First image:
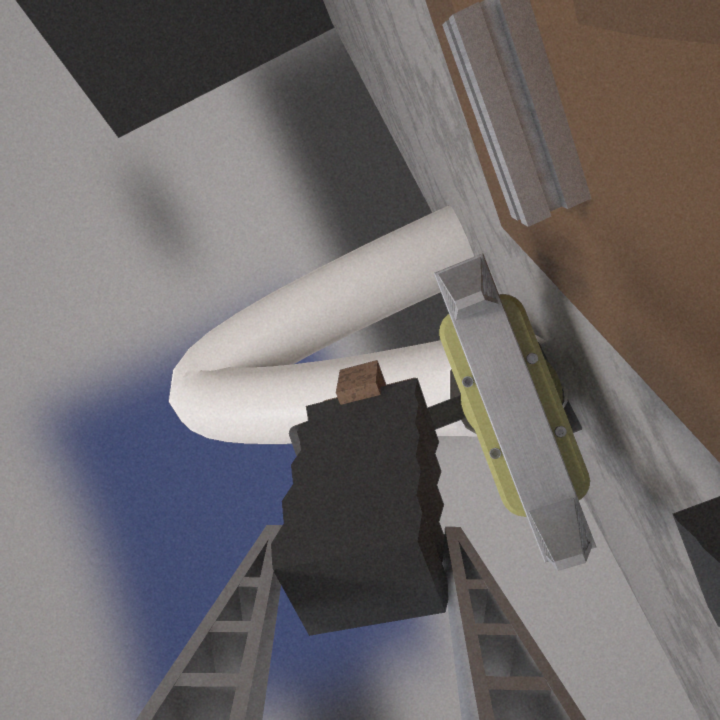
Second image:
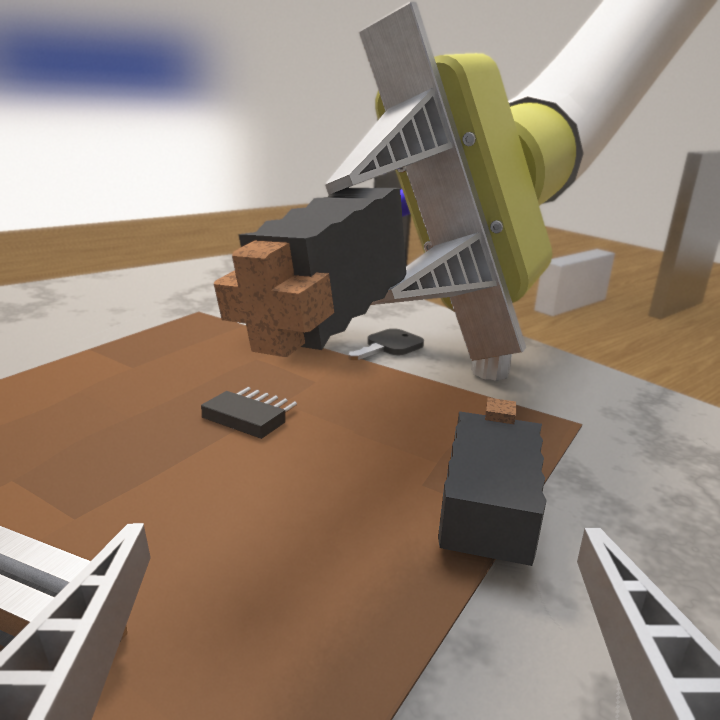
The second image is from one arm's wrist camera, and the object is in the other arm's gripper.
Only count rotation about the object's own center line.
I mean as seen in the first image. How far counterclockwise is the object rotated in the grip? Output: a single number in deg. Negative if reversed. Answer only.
19
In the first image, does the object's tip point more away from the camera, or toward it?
away
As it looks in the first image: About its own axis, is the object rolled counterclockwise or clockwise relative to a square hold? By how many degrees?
counterclockwise, 19 degrees
